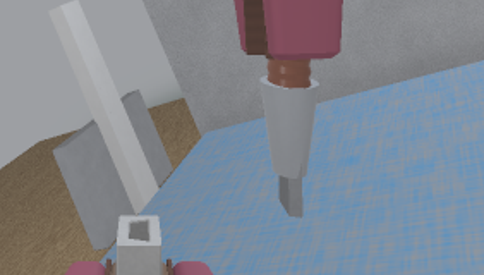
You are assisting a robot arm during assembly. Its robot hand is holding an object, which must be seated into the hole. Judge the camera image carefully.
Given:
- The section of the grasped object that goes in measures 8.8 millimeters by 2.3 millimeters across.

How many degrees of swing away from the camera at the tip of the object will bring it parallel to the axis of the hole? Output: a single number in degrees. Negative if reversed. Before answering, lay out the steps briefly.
If it were straight, the object would be seen about 74° from end-on
It's seen about 68° from end-on
Its rear end leans 74 - 68 = 6° towards the camera, so its tip points away from the camera
=> -6
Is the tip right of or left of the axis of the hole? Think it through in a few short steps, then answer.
Tip at x=289, y=208, hole at x=139, y=229
Gap along the axis ≈ 0.6 mm
Pushed straight in, it lands at x=289, y=211
Its miss has a component of 151.1 px right
Scale that way ≈ 5.59 px/mm
Offset = 151.1 / 5.59 = 27.0 mm
=> Right
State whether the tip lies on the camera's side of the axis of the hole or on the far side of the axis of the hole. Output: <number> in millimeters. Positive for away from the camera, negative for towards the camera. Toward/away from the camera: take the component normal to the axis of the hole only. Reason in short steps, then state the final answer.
Tip at x=289, y=208, hole at x=139, y=229
Gap along the axis ≈ 0.6 mm
Pushed straight in, it lands at x=289, y=211
Its miss has a component of 24.9 px away from the camera
Scale that way ≈ 1.83 px/mm
Offset = 24.9 / 1.83 = 13.6 mm
=> 13.6
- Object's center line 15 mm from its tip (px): x=289, y=128
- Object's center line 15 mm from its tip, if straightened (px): x=287, y=126
